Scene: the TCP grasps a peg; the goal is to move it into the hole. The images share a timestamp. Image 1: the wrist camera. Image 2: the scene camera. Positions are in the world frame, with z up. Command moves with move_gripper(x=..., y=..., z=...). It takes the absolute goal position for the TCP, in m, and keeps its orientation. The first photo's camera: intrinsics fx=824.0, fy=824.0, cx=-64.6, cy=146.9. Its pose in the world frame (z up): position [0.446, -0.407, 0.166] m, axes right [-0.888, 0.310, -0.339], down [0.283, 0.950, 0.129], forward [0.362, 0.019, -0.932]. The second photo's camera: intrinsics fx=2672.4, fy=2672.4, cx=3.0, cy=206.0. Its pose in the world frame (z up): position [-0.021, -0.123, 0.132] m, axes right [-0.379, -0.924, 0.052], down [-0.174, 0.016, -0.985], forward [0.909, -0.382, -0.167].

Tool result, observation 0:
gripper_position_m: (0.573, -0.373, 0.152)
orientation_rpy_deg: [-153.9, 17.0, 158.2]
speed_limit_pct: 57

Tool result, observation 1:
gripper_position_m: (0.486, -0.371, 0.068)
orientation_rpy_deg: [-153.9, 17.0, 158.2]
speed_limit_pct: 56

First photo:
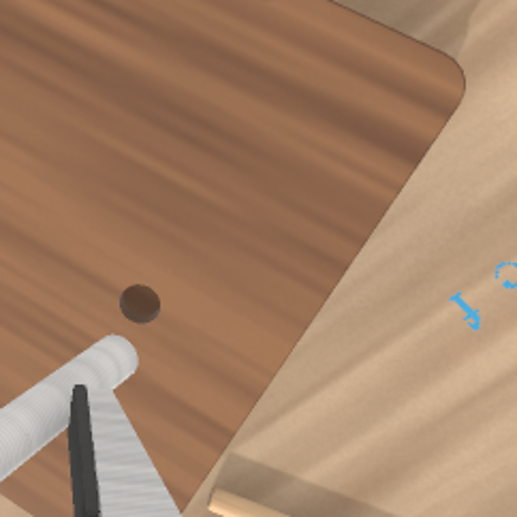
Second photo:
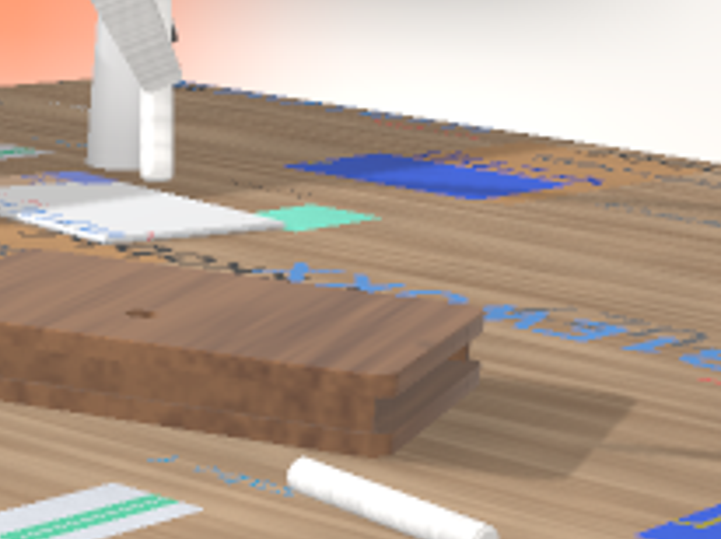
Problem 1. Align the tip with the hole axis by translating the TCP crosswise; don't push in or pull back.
move_gripper(x=0.486, y=-0.370, z=0.068)
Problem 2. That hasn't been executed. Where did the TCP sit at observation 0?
(0.573, -0.373, 0.152)
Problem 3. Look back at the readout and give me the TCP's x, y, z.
(0.486, -0.371, 0.068)
